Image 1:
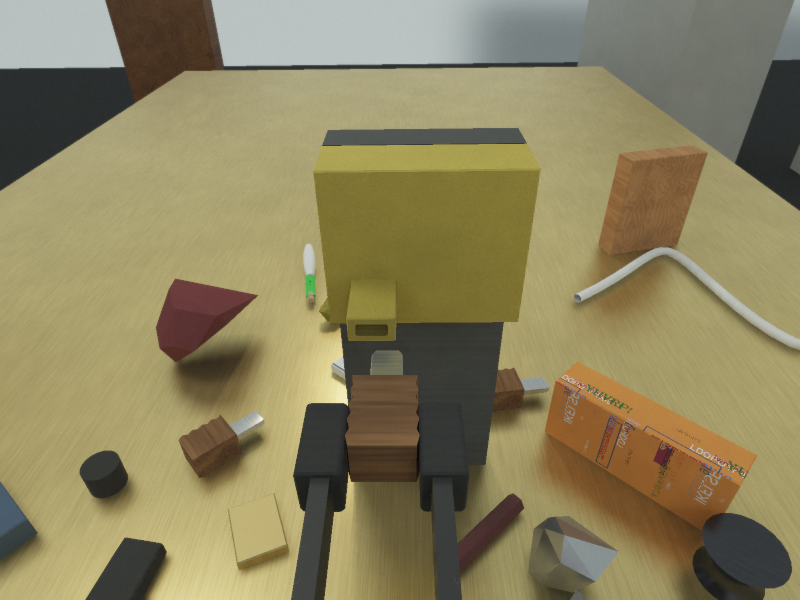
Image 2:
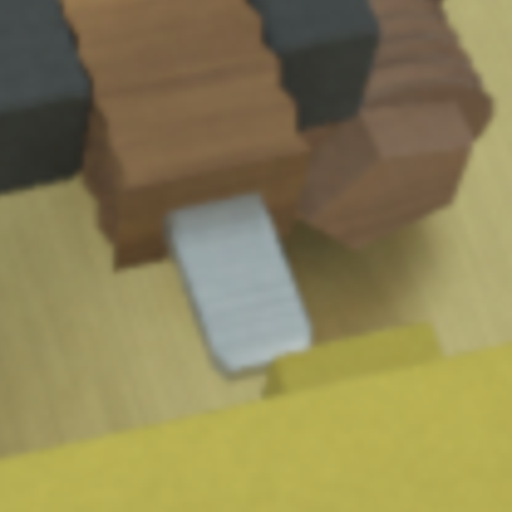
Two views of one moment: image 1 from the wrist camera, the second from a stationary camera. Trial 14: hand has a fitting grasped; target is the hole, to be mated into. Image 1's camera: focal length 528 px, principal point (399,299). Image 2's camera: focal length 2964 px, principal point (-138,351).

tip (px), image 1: (387,353)
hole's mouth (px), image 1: (371,330)
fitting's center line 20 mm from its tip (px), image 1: (385,404)
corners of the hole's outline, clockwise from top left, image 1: (354,324), (387,324), (388,335), (355,335)
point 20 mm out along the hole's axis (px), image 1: (367,378)
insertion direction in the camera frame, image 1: [0.01, -0.58, 0.82]
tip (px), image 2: (267,368)
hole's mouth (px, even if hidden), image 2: (342,360)
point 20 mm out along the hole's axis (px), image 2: (268,168)
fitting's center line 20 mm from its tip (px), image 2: (198,180)
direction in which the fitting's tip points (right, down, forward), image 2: [0.25, 0.85, -0.46]
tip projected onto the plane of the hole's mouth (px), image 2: (281,404)
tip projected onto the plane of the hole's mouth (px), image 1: (387,345)

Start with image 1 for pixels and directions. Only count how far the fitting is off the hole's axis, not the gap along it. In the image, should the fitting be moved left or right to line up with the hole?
Left

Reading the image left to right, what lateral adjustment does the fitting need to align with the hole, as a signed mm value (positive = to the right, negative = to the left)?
-5 mm

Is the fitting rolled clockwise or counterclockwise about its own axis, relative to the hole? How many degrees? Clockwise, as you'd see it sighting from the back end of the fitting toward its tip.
0°

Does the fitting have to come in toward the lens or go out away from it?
in

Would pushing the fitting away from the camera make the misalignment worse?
Yes
